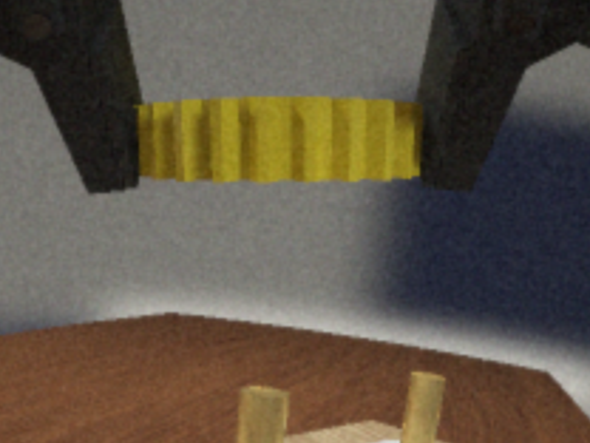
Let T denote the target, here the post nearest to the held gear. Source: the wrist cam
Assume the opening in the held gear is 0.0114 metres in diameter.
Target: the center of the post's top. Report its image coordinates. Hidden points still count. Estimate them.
(265, 392)
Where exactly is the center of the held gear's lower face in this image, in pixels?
(279, 167)
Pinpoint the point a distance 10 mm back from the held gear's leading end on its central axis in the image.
(279, 119)
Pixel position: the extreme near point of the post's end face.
(264, 397)
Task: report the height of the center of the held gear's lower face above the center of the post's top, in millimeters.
47 mm
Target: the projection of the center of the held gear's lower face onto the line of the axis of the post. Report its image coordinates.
(289, 167)
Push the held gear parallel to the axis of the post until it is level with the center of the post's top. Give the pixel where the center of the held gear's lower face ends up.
(255, 390)
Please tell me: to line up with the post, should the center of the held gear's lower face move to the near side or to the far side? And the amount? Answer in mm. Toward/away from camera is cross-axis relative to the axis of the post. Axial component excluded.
Unclear from this view: somewhere between 12 mm to the near side and 1 mm to the far side. I'd look again from closer, or from another side.
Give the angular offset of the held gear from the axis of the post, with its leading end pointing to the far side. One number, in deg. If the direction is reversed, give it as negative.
14.1
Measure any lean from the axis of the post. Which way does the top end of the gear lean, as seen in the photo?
Left
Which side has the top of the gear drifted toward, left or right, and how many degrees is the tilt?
Left, 6.4°
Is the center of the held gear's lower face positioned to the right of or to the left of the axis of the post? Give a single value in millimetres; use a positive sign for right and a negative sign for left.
-2
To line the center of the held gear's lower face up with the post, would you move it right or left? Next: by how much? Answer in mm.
Right, 2 mm
